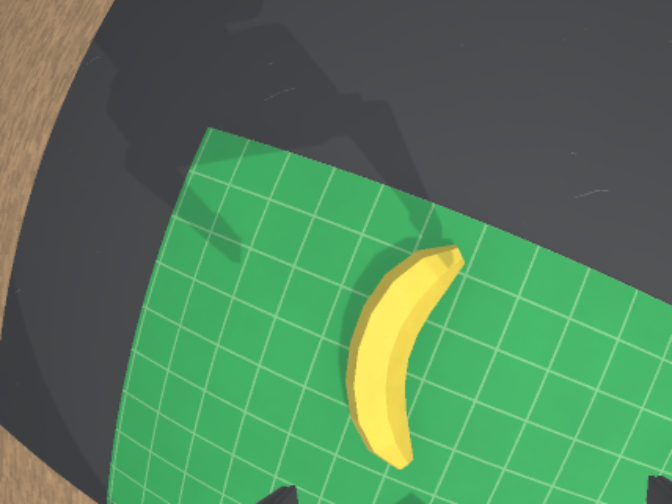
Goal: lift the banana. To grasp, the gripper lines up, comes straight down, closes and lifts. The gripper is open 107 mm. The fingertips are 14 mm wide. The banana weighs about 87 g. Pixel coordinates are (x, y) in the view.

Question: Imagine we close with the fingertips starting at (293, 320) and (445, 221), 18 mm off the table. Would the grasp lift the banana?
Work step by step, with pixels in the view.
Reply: Way in: clear.
Between the pads: nothing. They close 1 mm to the side of it.
Answer: No
